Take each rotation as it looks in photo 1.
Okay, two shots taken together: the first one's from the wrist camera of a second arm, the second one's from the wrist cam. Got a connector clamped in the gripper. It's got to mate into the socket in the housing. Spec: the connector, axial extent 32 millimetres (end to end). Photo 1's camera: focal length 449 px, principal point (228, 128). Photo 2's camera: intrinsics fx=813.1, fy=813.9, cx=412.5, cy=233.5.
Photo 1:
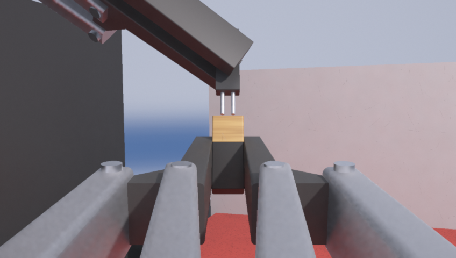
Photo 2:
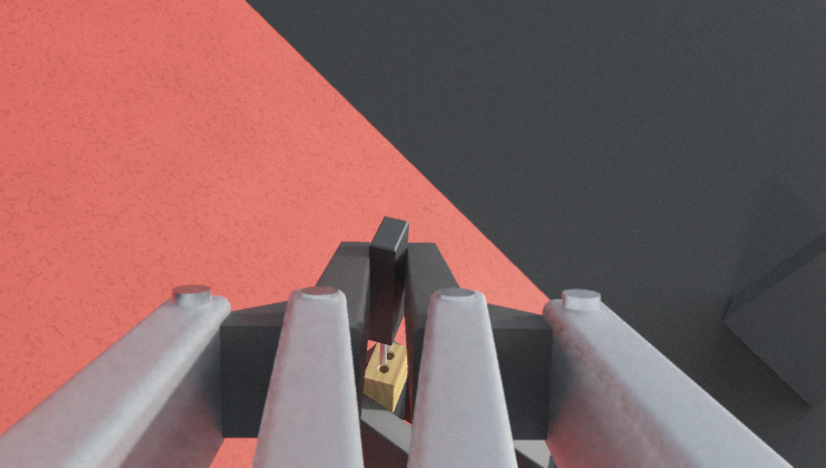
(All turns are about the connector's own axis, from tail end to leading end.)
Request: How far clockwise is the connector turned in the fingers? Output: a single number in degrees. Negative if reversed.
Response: -17.2
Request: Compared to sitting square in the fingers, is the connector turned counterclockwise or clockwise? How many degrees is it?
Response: counterclockwise, 17.2 degrees
